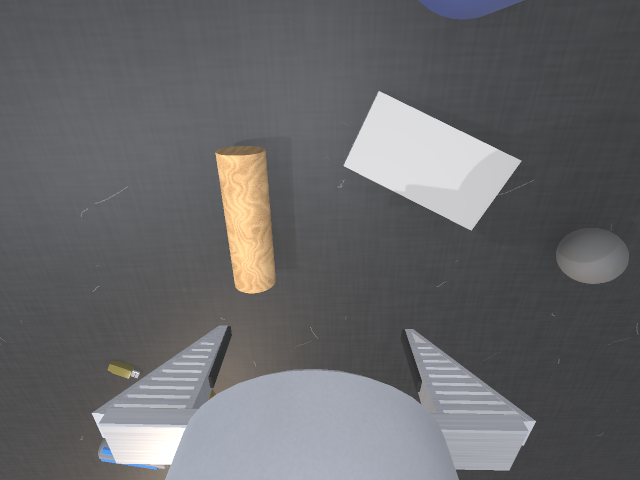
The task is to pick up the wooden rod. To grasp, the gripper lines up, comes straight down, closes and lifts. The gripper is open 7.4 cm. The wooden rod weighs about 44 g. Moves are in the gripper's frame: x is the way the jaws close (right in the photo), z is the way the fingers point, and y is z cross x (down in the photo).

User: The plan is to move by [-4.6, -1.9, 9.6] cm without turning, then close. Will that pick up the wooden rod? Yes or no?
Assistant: Yes

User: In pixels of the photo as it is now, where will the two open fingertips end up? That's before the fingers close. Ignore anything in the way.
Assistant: [196, 207] and [306, 209]

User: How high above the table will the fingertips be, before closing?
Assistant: 1.8 cm

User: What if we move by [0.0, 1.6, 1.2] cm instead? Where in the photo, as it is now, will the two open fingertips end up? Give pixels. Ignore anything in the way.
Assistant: [241, 338] and [391, 341]

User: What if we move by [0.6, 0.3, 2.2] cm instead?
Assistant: [254, 303] and [402, 306]

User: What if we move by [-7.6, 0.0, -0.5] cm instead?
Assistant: [47, 335] and [222, 338]

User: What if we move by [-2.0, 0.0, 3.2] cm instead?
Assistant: [208, 286] and [349, 289]

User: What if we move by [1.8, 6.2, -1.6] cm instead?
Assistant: [273, 454] and [428, 457]

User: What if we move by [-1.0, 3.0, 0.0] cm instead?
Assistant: [217, 377] and [372, 380]

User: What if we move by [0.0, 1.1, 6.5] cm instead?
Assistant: [259, 272] and [376, 274]

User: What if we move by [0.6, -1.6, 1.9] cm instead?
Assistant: [251, 275] and [410, 278]
